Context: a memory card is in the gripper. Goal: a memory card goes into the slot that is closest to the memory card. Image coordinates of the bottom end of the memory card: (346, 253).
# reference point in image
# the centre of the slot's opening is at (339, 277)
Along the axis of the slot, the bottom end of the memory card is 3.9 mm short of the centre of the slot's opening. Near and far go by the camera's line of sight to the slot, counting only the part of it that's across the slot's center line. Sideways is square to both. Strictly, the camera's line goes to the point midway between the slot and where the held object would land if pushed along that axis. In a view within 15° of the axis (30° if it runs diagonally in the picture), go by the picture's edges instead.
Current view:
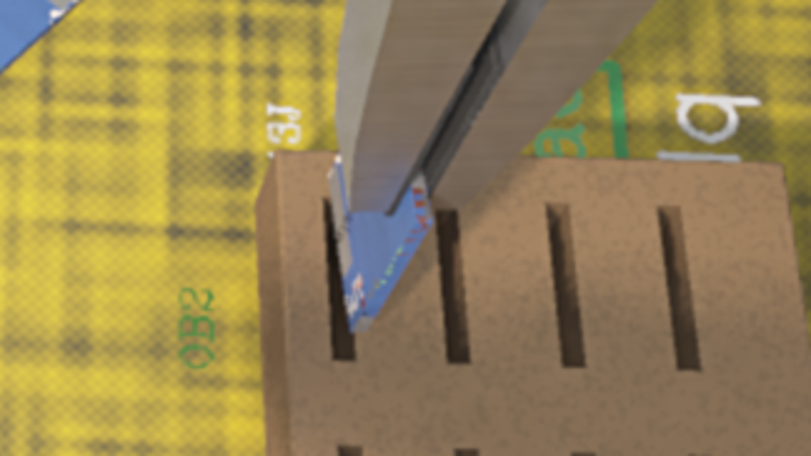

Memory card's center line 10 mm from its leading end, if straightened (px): (363, 220)
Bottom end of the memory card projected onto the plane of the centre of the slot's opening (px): (340, 265)

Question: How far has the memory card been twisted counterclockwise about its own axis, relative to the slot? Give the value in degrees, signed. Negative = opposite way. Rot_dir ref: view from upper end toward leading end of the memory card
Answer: 4

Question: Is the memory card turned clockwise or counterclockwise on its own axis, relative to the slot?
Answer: Counterclockwise

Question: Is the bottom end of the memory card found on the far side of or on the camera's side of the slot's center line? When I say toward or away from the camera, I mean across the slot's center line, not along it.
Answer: Far side

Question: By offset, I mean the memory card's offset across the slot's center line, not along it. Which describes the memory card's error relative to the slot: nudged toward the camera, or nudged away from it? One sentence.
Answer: It's nudged away from the camera.
